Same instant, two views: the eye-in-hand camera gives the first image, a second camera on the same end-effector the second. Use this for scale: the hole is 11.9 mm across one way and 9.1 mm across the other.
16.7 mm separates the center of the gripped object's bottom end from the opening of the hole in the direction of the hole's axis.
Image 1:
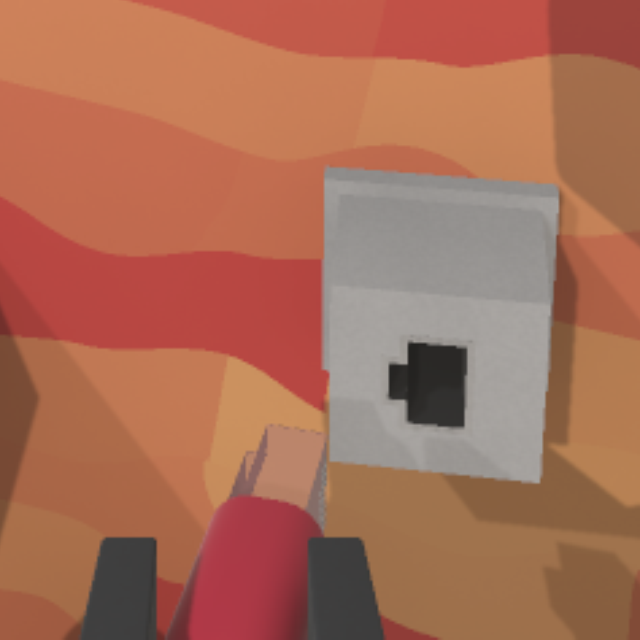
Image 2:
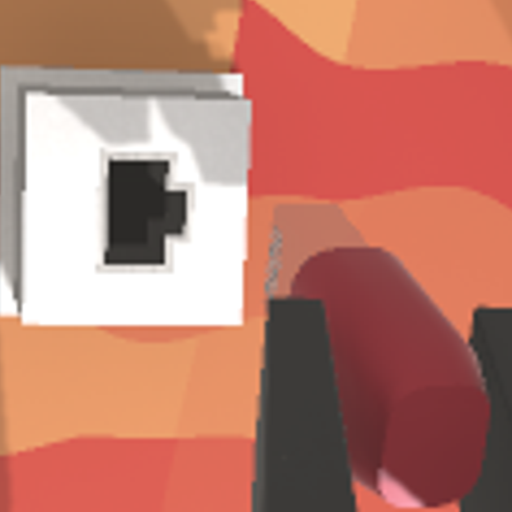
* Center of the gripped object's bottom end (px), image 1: [296, 480]
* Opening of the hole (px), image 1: [436, 385]
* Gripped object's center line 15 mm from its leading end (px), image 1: [267, 571]
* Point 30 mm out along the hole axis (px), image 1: [435, 625]
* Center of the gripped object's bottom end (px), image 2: [298, 253]
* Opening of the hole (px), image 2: [136, 212]
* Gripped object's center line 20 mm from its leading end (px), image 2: [358, 339]
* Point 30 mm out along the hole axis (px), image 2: [177, 254]
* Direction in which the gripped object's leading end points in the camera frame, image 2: [-0.23, -0.47, 0.85]
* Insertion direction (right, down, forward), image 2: [-0.15, -0.23, 0.96]
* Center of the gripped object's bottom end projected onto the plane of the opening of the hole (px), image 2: [266, 230]
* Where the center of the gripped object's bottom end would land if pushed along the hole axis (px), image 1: [309, 360]
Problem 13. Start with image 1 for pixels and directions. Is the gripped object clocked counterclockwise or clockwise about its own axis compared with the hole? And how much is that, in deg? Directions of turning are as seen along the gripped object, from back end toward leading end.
0°
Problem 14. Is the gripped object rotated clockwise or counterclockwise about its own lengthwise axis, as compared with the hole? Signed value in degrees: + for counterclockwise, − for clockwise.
0
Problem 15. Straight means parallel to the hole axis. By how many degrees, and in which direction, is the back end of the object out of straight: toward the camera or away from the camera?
15°, toward the camera
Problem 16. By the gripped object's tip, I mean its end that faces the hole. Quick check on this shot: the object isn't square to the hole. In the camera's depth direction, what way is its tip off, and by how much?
Away from the camera, 15°
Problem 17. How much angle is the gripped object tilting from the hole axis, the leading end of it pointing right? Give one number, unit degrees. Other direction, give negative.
6
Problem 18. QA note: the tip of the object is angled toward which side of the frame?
Right
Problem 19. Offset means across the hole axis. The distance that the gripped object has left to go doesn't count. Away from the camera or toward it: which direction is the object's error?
Toward the camera.
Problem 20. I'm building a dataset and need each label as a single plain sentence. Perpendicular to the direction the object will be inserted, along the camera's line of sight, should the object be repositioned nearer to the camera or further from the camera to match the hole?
It should be repositioned further from the camera.
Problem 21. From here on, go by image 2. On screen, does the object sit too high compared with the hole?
No
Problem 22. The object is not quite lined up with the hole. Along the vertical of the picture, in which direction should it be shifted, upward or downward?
Upward
